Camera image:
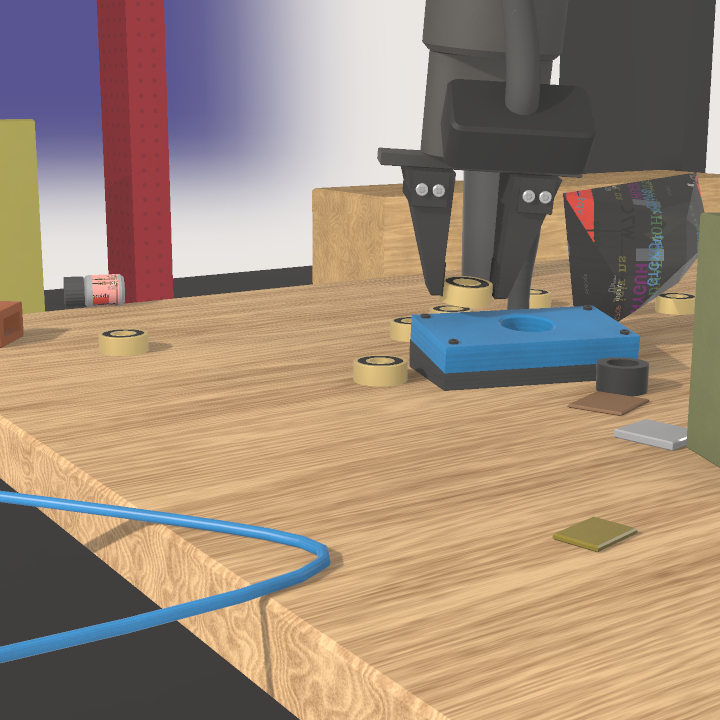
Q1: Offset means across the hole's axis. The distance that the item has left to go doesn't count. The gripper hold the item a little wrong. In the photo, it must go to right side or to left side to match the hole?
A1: Right side

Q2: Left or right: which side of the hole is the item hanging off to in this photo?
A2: left

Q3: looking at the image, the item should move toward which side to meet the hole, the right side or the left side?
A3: the right side

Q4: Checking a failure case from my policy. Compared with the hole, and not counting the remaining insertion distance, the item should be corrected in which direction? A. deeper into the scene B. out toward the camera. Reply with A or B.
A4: B

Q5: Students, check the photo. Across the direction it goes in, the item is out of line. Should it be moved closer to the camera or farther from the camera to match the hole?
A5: Closer

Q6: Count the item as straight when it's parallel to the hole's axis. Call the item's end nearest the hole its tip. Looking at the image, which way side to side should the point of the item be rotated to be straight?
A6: Right

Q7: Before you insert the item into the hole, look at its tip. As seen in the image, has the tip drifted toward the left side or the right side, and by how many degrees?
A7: The left side, 2.4 degrees
